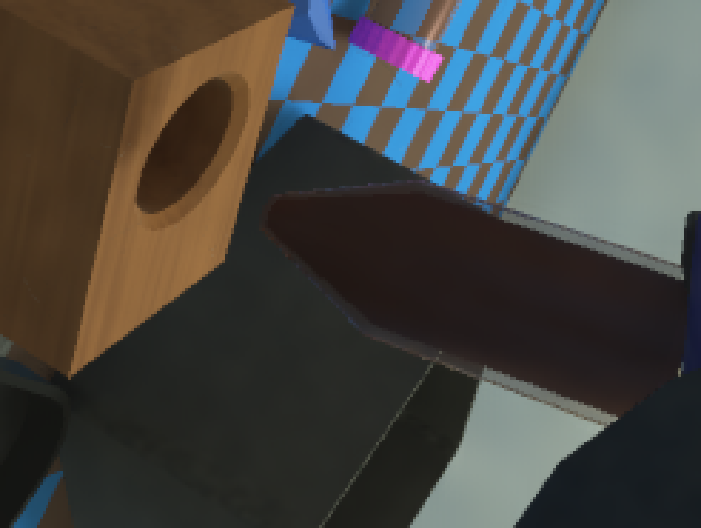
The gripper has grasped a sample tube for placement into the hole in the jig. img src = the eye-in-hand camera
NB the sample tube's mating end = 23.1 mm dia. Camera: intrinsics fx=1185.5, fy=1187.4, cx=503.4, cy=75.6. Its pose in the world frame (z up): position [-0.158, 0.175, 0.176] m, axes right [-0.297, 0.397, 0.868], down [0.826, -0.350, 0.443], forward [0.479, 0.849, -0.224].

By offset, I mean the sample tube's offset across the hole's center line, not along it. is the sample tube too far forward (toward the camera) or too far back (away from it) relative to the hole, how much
too far forward, 12.1 mm
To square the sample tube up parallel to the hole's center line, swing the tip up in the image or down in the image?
Up
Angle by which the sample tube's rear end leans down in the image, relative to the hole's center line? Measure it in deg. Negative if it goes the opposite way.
-9.0
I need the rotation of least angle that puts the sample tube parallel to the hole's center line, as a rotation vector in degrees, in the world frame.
[1, 11, 0]
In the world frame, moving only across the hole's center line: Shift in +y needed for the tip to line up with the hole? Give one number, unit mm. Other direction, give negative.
+10.8
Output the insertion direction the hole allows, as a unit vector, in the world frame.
[0.00, 0.00, -1.00]
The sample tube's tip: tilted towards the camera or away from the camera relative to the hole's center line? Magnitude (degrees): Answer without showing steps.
6.9° away
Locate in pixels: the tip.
(271, 213)
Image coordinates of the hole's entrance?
(195, 151)
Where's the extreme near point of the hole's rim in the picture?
(166, 134)
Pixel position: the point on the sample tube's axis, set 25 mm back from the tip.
(423, 267)
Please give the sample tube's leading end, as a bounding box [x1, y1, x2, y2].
[260, 194, 281, 232]
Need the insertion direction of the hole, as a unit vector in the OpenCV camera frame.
[-0.87, -0.44, 0.22]
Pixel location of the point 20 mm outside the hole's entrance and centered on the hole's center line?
(298, 210)
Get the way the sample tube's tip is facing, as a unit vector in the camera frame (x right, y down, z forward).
[-0.91, -0.27, 0.30]
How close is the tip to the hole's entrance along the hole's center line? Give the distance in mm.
20.6 mm
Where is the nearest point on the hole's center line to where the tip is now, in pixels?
(302, 211)
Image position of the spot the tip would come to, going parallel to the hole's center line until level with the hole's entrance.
(158, 148)
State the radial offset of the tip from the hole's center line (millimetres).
12.3
